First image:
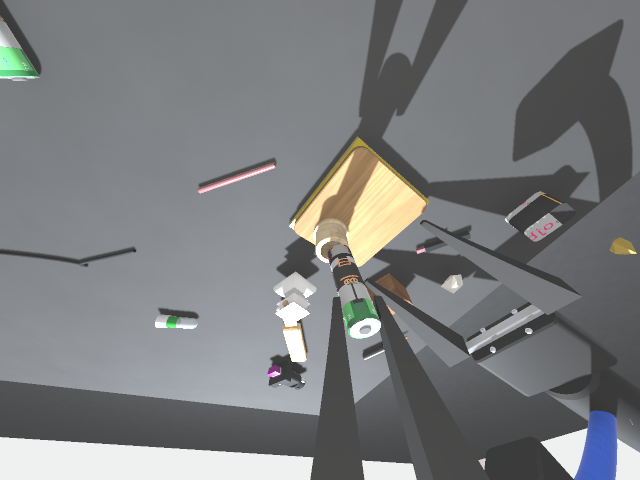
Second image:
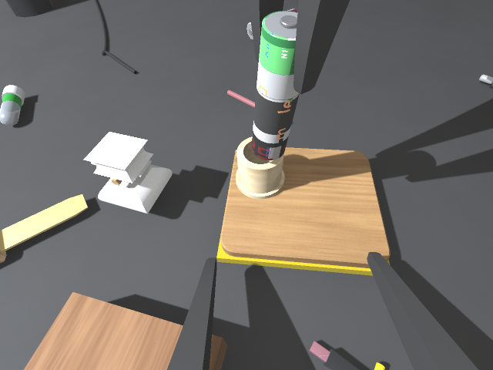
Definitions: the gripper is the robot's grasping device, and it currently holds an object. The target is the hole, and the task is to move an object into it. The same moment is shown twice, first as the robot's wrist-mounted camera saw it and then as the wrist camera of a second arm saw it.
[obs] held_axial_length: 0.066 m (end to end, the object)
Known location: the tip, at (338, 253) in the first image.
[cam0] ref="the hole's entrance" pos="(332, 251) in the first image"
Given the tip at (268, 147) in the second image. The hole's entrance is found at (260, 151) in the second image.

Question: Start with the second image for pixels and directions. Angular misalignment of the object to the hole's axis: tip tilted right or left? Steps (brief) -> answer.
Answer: Tip at (268, 147)
50 mm back along its center line: (282, 64)
If it were straight, that would be at (272, 56)
The difference has a component of 9.7 px right
At about 2.58 px/mm, that's 9.7 / 2.58 = 3.8 mm
Its rear end leans asin(3.8 / 50) = 4° that way, so its tip points left
Answer: left
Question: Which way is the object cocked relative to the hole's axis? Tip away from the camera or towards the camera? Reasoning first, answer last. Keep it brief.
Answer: If it were straight, the object would be seen about 45° from end-on
It's seen about 40° from end-on
Its rear end leans 45 - 40 = 5° towards the camera, so its tip points away from the camera
Answer: away
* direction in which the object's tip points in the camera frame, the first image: [-0.14, -0.57, 0.81]
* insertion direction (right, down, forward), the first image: [-0.02, -0.58, 0.82]
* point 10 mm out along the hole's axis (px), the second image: (260, 138)
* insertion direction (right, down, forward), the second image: [0.03, 0.61, 0.79]
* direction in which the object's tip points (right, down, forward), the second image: [-0.04, 0.52, 0.85]
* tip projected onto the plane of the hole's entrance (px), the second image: (267, 154)
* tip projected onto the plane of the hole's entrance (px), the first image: (338, 249)
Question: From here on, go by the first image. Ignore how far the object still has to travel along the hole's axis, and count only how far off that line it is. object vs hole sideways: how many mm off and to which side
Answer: 4.8 mm, right
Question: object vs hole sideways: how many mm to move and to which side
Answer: 4.8 mm, left
